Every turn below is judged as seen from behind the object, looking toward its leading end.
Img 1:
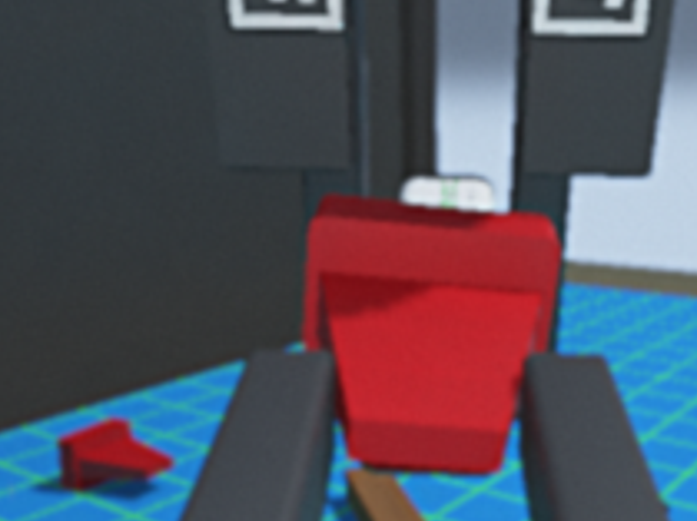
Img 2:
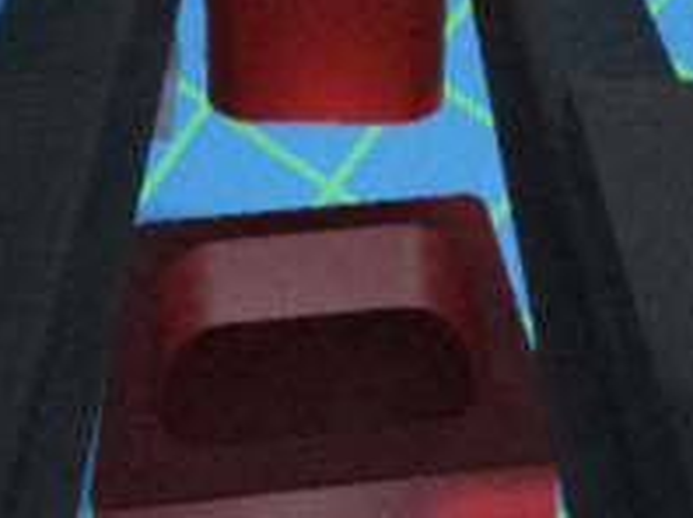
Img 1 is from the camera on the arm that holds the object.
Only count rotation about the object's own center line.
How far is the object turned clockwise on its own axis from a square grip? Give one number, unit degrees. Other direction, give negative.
5

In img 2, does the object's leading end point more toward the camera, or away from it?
Toward

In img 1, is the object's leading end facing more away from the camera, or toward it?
Away
